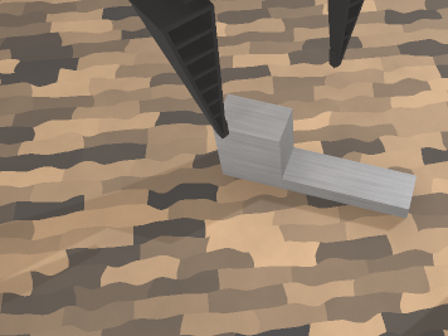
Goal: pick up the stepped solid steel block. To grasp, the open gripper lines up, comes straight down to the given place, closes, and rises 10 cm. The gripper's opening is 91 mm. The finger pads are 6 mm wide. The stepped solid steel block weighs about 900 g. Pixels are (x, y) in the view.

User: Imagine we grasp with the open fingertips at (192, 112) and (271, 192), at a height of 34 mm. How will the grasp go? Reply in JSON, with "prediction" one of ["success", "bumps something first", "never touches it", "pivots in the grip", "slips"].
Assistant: {"prediction": "slips"}
